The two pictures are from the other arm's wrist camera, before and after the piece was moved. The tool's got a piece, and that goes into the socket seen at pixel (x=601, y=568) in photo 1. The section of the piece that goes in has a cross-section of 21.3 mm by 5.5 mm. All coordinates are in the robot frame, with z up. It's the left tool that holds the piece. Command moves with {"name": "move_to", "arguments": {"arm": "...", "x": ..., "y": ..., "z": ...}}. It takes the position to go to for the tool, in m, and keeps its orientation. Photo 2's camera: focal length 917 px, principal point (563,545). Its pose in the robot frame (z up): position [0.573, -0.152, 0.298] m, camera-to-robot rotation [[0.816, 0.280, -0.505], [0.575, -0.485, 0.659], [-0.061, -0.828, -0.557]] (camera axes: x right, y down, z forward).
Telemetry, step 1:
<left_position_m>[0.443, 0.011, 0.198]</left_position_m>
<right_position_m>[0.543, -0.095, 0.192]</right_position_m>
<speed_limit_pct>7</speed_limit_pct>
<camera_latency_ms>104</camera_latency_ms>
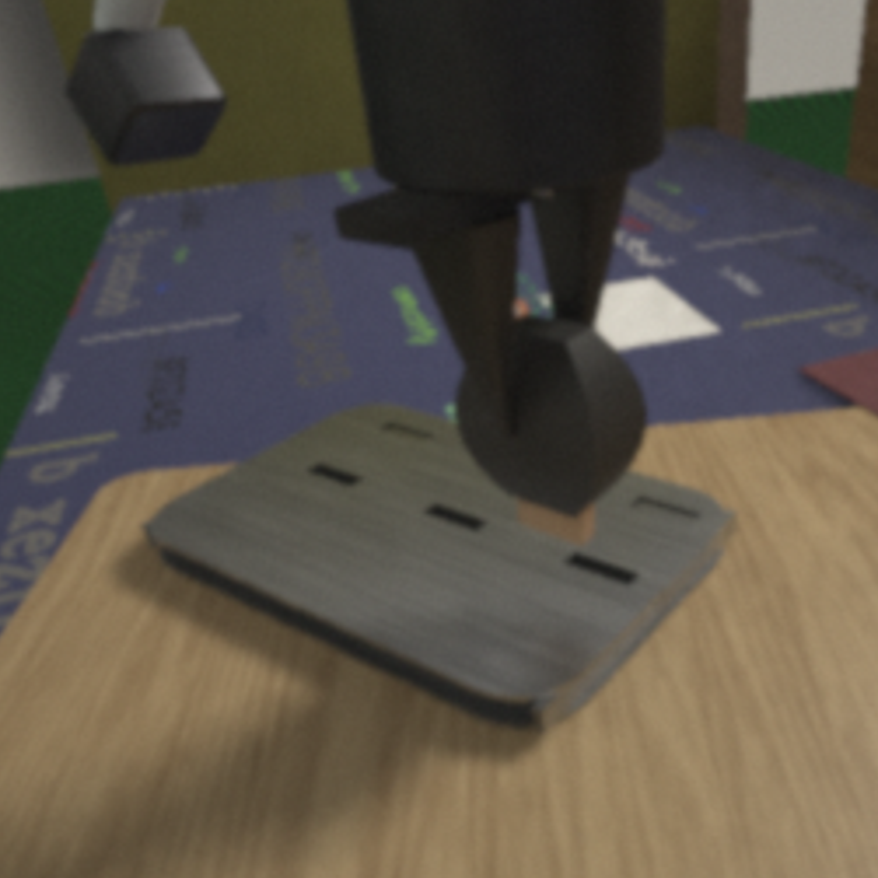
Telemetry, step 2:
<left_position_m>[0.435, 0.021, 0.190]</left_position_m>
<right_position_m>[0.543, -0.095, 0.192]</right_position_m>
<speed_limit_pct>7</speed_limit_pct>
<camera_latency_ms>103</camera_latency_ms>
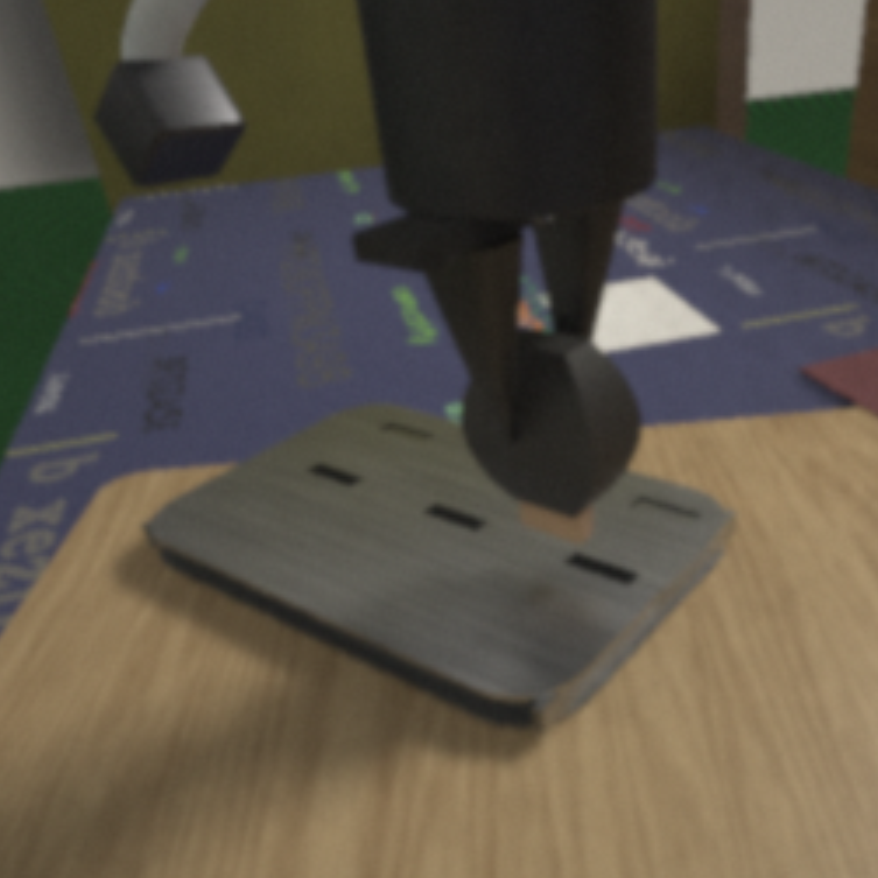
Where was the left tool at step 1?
[0.443, 0.011, 0.198]
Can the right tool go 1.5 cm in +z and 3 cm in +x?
{"name": "move_to", "arguments": {"arm": "right", "x": 0.573, "y": -0.095, "z": 0.207}}
